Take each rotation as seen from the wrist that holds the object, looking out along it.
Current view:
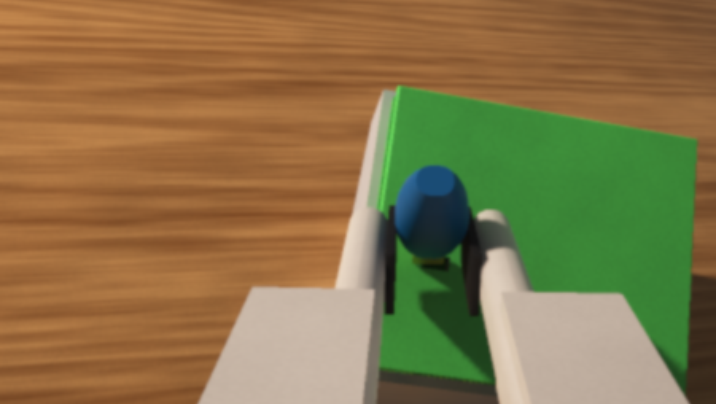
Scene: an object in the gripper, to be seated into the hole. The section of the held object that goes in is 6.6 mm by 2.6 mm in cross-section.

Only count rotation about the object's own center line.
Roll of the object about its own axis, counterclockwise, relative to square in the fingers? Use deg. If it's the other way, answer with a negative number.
0.0
